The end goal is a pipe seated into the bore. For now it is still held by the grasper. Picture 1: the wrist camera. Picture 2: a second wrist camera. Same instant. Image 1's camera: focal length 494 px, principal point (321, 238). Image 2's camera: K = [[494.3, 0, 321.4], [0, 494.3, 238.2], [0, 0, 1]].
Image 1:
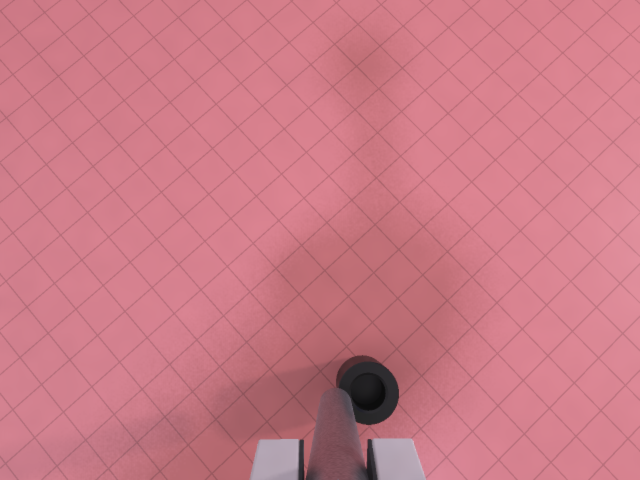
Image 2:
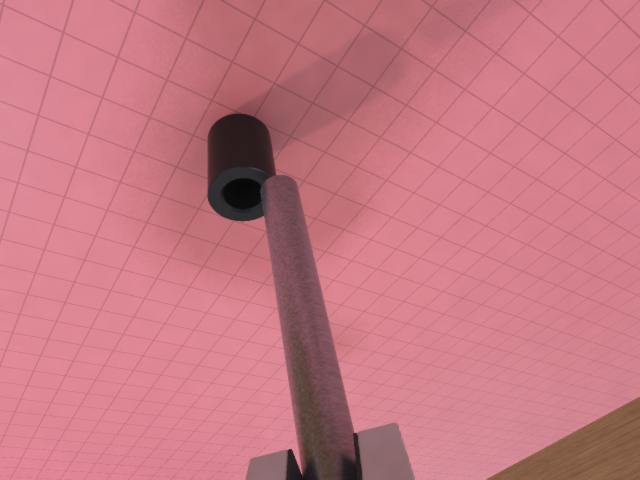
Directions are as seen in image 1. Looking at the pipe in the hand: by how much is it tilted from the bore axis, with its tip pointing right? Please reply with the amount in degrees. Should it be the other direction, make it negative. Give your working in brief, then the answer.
Tip at (335, 404)
50 mm back along its center line: (335, 428)
If it were straight, that would be at (338, 429)
The difference has a component of 2.7 px left
At about 2.92 px/mm, that's 2.7 / 2.92 = 0.9 mm
Its back end leans asin(0.9 / 50) = 1° that way, so its tip points right
Answer: 1

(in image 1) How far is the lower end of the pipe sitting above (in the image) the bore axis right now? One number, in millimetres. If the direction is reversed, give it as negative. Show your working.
Tip at (335, 404), bore at (368, 393)
Gap along the axis ≈ 7.5 mm
Pushed straight in, it lands at (335, 401)
Its miss has a component of 8.6 px down in the image
Scale that way ≈ 2.27 px/mm
Offset = 8.6 / 2.27 = 3.8 mm
Answer: -3.8

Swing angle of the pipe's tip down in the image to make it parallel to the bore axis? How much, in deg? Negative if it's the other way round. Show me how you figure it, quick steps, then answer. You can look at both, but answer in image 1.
Tip at (335, 404)
50 mm back along its center line: (335, 428)
If it were straight, that would be at (338, 429)
The difference has a component of 1.8 px up in the image
At about 3.06 px/mm, that's 1.8 / 3.06 = 0.6 mm
Its back end leans asin(0.6 / 50) = 1° that way, so its tip points down in the image
Answer: -1
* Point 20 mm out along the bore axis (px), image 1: (372, 400)
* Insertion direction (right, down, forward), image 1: [0.01, 0.16, 0.99]
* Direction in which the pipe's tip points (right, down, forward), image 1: [0.02, 0.17, 0.99]
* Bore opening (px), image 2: (243, 196)
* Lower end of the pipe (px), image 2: (279, 189)
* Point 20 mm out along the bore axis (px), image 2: (246, 230)
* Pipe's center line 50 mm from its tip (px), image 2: (298, 293)
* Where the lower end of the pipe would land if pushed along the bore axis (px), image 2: (277, 177)

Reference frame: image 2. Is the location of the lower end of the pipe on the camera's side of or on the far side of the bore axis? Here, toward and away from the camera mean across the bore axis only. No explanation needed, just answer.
Camera's side

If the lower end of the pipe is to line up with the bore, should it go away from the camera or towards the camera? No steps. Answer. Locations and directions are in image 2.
Away
